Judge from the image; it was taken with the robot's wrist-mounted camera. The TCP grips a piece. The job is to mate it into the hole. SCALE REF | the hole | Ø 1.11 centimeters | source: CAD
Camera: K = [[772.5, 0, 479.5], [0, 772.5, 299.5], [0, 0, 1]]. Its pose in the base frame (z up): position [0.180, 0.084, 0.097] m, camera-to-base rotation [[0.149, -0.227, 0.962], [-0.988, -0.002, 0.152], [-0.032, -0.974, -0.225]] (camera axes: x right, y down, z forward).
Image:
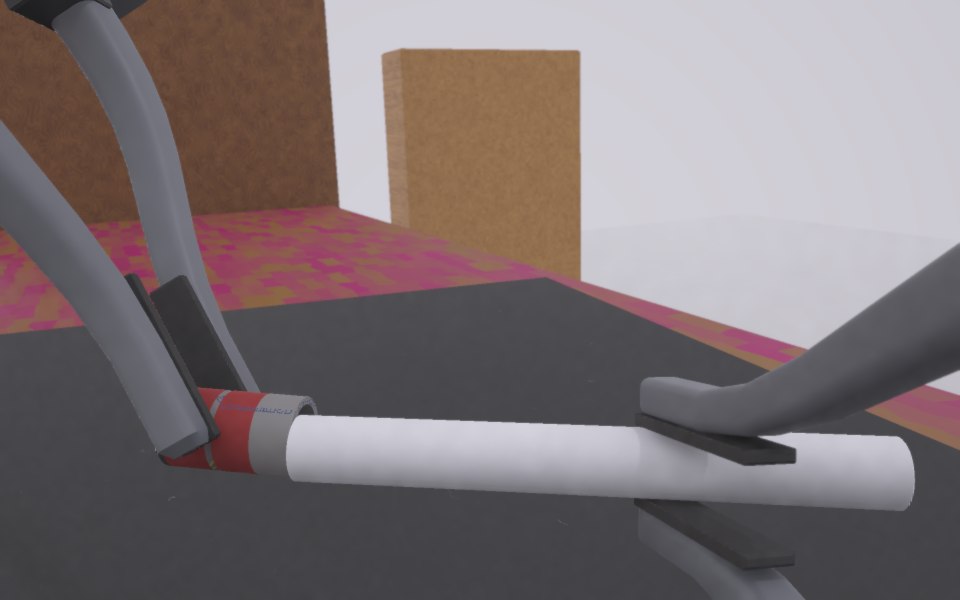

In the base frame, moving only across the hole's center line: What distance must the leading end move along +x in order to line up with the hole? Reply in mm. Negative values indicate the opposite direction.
3.4
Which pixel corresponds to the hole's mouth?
(304, 437)
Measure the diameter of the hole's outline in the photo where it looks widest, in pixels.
67
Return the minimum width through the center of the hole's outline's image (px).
23
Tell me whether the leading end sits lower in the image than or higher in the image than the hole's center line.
lower
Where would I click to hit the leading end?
(298, 448)
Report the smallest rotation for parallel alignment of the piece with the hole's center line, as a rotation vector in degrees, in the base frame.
[3, 0, -1]
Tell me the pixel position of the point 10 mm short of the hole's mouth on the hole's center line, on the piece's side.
(361, 442)
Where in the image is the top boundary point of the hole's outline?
(308, 404)
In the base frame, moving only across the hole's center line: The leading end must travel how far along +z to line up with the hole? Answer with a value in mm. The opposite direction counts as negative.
0.4
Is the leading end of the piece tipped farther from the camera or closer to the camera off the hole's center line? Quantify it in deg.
1 deg farther
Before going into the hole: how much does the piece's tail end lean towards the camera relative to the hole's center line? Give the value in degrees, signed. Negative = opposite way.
1
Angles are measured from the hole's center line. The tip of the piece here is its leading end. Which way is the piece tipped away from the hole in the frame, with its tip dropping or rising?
dropping
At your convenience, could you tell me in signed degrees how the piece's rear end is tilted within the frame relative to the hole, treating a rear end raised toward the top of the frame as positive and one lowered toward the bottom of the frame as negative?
+3°
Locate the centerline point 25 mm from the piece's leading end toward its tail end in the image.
(448, 454)
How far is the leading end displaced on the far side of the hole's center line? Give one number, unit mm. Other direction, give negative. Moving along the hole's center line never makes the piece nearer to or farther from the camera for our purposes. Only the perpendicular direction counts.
-2.9
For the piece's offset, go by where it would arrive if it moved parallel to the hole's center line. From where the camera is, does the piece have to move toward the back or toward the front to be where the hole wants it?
back
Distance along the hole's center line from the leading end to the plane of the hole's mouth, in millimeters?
0.4 mm
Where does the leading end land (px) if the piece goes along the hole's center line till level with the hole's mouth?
(296, 447)
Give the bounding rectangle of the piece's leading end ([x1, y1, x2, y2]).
[286, 415, 310, 481]
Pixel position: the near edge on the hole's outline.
(292, 435)
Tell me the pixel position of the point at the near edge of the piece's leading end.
(286, 447)
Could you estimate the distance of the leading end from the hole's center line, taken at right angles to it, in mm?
3.4
